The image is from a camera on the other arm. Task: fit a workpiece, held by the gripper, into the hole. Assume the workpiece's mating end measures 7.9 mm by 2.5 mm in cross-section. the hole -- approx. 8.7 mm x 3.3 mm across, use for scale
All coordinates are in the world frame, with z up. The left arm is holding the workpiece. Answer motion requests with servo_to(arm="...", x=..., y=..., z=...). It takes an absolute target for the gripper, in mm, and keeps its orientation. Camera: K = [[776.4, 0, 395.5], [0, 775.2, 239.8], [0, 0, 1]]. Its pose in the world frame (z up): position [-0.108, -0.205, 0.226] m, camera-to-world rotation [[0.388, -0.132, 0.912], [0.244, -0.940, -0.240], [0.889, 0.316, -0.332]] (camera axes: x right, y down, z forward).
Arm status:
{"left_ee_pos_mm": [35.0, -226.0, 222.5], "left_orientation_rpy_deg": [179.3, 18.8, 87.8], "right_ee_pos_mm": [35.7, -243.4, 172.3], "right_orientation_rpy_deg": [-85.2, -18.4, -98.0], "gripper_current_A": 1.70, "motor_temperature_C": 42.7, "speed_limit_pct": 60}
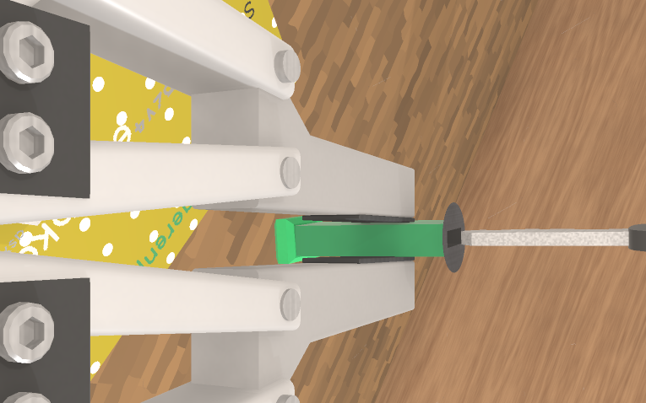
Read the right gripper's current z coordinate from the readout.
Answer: 172.3

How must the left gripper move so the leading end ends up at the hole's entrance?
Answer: servo_to(arm="left", x=35.0, y=-226.6, z=220.8)
